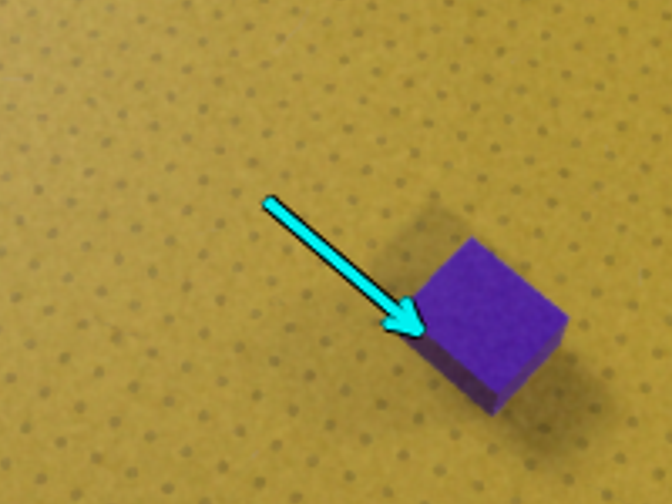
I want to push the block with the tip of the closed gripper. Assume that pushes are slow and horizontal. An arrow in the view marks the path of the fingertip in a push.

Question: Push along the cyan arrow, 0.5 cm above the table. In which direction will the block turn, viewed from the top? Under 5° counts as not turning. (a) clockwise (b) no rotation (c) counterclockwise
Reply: c
